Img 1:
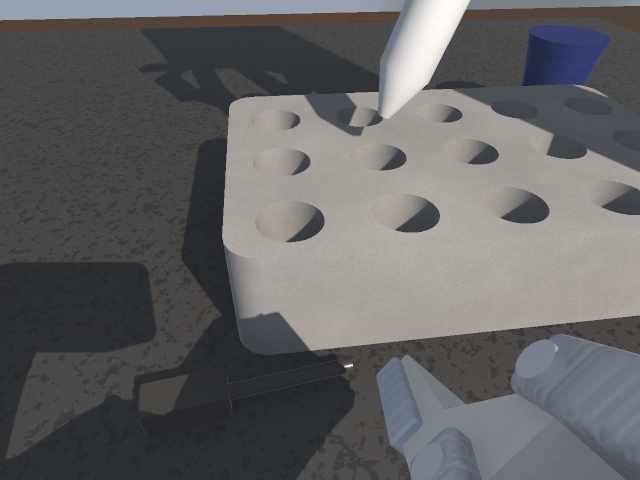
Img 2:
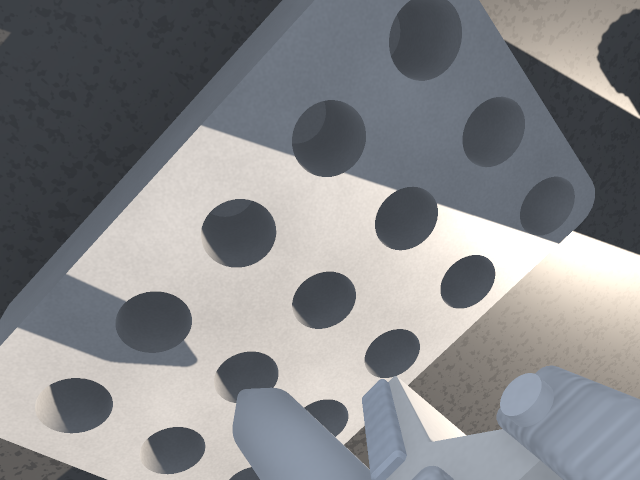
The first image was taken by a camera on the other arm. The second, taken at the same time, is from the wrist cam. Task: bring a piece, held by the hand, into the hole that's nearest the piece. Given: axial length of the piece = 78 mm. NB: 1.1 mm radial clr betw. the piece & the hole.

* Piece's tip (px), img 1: (383, 115)
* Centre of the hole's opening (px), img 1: (378, 156)
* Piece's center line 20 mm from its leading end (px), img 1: (413, 52)
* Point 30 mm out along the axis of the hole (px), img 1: (388, 59)
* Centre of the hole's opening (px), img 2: (246, 378)
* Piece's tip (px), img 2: (244, 396)
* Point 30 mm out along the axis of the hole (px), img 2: (264, 465)
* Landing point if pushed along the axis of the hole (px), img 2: (239, 367)
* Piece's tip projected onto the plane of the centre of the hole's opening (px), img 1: (380, 149)
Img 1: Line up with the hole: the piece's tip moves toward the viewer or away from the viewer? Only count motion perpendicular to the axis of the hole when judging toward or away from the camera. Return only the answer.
Toward
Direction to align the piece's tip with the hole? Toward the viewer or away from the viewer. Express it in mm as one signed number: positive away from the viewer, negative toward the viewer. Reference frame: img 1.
-4.6
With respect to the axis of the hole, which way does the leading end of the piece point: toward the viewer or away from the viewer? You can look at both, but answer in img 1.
Toward
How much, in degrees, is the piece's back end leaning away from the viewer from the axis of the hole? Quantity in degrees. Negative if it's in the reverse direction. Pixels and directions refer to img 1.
8
